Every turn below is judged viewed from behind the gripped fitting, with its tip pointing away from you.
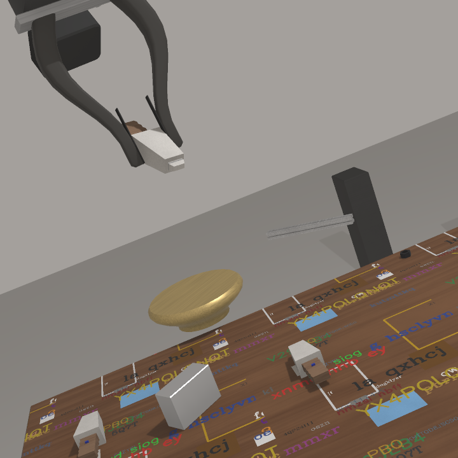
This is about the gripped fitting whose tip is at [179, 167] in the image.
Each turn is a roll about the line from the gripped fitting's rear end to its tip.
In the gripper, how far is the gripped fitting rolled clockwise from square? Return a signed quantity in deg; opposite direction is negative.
-11
